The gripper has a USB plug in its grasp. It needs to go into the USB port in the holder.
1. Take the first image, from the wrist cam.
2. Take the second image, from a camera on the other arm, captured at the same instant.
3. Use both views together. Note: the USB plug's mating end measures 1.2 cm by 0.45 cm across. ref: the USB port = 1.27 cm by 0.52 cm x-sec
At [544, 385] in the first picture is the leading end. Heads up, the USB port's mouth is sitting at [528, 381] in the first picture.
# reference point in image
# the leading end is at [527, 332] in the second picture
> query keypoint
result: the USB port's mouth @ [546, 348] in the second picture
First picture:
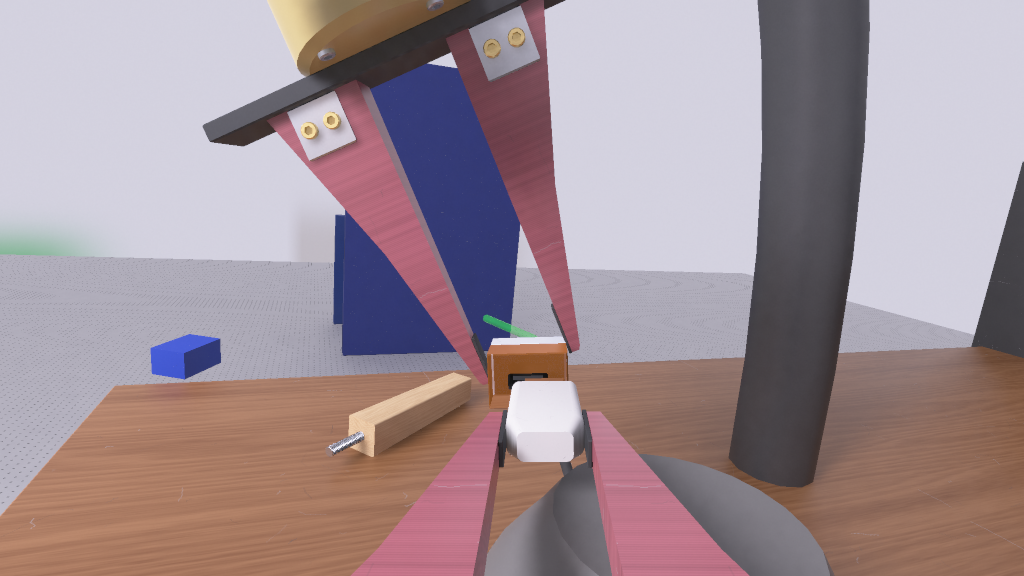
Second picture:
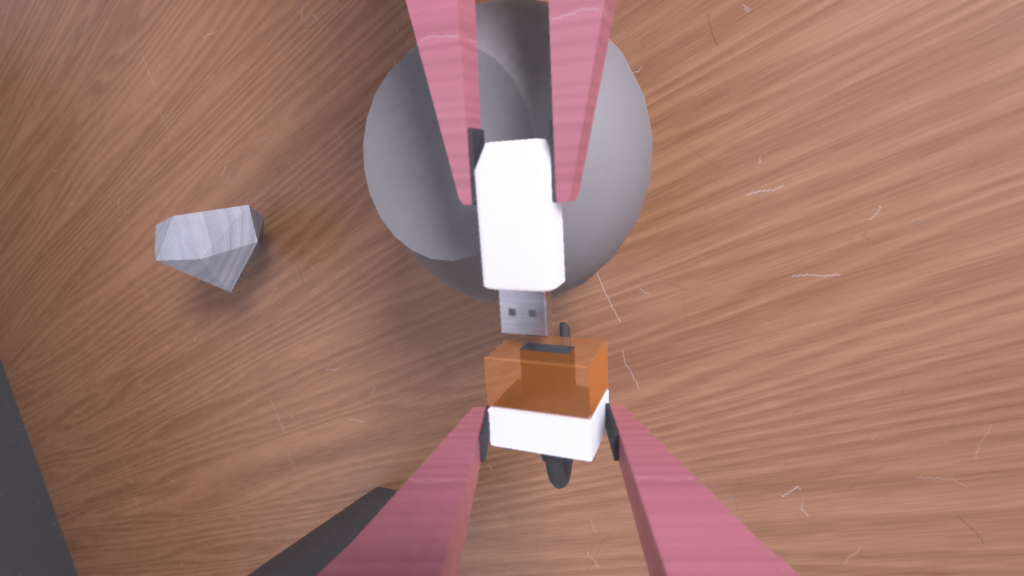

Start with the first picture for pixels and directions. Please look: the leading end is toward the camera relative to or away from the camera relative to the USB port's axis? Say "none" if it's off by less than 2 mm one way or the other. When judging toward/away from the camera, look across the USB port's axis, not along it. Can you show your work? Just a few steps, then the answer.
The first picture: leading end at [544, 385], USB port at [528, 381]
The second picture: leading end at [527, 332], USB port at [546, 348]
Let g be the gap along the axis, d the offset away from the first picture's camera, and s the offset to the right in the first picture
s ≈ 5.1 mm
In the first picture it looks 0.7 mm out along the axis: 0.3 g + 0.95 d - 0.05 s = 0.7
In the second picture it looks 4.0 mm out along the axis: 0.94 g + 0.32 d + 0.14 s = 4.0
Solving: g = 3.5 mm, d = -0.1 mm
=> none

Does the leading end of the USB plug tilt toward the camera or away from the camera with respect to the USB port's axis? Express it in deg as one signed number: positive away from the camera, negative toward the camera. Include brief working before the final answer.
If it were straight, the USB plug would be seen about 18° from end-on
It's seen about 18° from end-on
Its tail end leans 18 - 18 = 0°
=> 0

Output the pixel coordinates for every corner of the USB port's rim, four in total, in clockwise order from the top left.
[507, 373], [547, 372], [548, 388], [508, 389]

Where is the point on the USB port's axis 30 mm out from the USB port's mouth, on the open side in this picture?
[525, 415]

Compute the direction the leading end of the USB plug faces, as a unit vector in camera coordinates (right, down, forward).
[0.05, -0.13, 0.99]

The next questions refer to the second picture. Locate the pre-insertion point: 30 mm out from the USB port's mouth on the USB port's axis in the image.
[540, 225]

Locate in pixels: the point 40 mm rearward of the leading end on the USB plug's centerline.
[516, 166]

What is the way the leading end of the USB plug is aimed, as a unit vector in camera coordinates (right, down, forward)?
[0.06, 0.97, 0.24]

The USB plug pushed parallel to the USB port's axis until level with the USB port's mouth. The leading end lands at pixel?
[527, 346]

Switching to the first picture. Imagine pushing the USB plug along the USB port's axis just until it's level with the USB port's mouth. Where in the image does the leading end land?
[543, 381]

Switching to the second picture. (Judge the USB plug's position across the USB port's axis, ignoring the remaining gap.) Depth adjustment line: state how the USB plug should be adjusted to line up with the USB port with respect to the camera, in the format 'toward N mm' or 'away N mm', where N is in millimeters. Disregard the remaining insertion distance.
toward 2.0 mm

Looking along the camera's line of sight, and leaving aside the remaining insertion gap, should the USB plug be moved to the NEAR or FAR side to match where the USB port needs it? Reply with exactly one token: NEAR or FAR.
NEAR
